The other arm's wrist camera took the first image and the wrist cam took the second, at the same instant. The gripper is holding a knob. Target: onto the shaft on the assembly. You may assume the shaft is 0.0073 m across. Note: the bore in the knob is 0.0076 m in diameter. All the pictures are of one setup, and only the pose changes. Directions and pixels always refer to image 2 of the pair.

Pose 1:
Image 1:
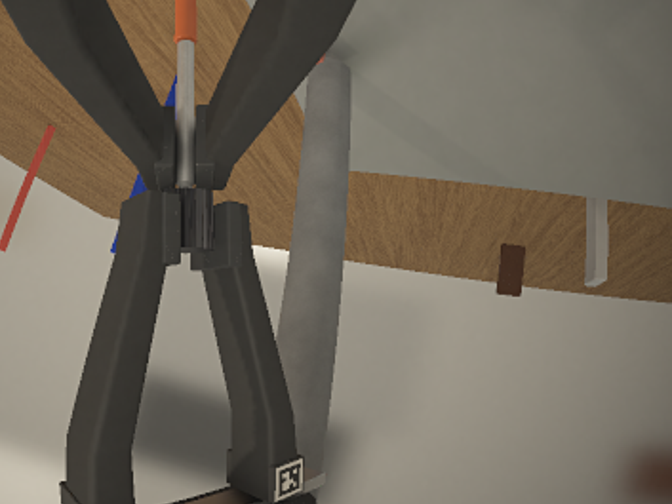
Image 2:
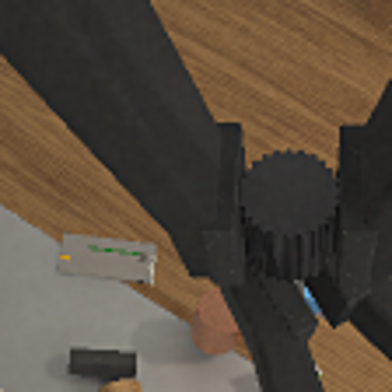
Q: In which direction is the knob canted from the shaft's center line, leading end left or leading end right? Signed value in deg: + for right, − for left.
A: 0

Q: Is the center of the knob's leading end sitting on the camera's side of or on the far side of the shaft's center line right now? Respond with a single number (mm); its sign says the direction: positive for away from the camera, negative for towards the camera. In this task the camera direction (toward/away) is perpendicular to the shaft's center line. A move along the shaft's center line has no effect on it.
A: -0.1

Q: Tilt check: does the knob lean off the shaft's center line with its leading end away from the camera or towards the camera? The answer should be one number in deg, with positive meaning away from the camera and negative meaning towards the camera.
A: 0

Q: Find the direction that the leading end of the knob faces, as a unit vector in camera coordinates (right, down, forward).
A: [-0.01, 0.41, 0.91]

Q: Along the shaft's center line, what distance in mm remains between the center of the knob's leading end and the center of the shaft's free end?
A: 2.9 mm

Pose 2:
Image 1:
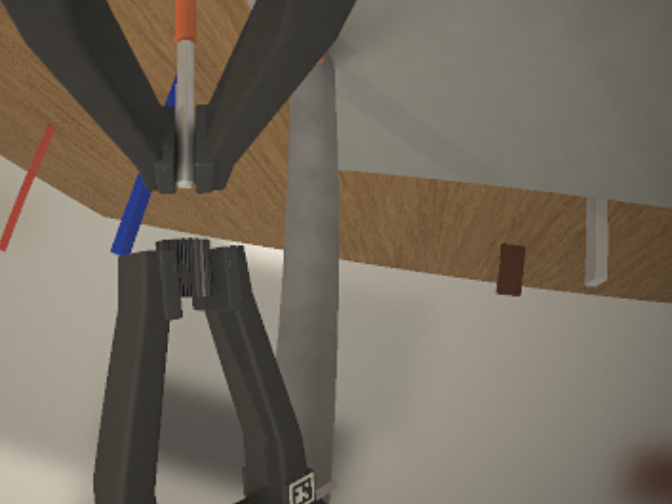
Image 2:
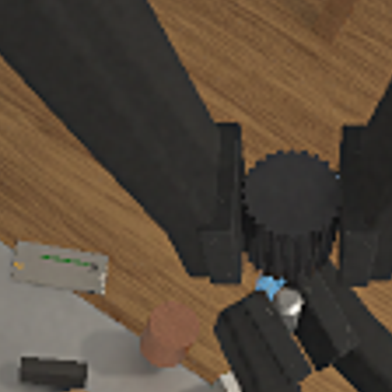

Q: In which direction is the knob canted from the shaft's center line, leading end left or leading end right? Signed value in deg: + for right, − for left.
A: 3

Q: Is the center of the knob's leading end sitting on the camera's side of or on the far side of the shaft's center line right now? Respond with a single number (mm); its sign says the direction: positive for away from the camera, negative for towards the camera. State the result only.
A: 4.9

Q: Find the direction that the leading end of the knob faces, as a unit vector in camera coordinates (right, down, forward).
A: [-0.07, 0.41, 0.91]

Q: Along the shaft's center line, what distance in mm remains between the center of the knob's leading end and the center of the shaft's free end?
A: 19.8 mm

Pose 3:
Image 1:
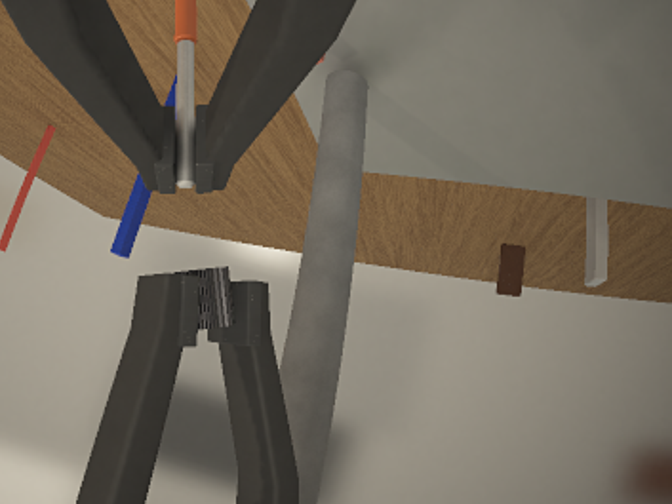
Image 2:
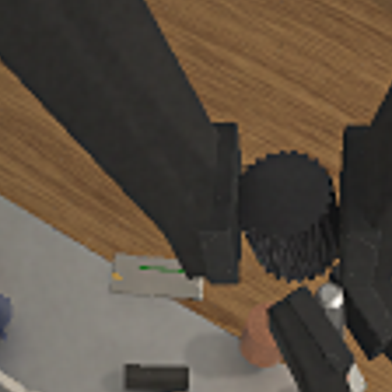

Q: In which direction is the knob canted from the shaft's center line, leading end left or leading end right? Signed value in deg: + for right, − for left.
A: 6

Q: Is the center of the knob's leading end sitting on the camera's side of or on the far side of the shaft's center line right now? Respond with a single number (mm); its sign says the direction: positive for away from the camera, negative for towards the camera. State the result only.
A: 0.0

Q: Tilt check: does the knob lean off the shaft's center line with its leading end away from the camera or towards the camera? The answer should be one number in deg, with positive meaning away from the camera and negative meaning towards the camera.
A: 0

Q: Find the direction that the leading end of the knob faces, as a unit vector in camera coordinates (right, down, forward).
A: [0.15, 0.40, 0.91]

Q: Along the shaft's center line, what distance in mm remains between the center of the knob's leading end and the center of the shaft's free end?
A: 30.7 mm
